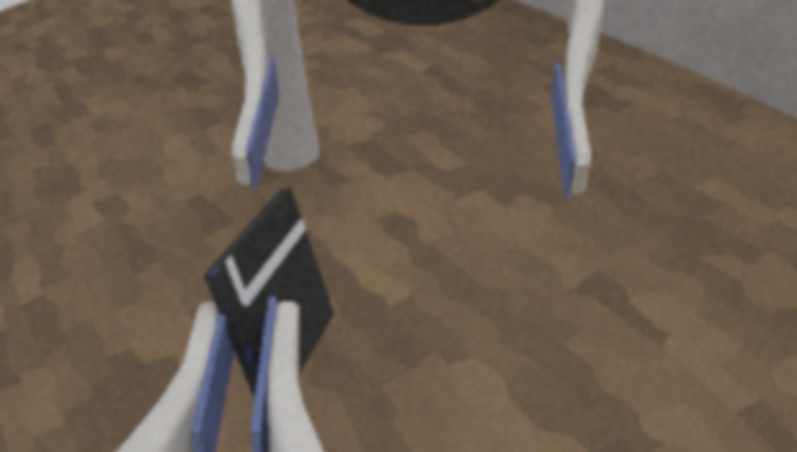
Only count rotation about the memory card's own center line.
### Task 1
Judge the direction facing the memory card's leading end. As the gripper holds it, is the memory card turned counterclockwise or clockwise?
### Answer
clockwise
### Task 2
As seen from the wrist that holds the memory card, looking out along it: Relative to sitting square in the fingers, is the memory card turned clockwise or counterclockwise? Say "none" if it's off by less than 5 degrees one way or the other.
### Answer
counterclockwise
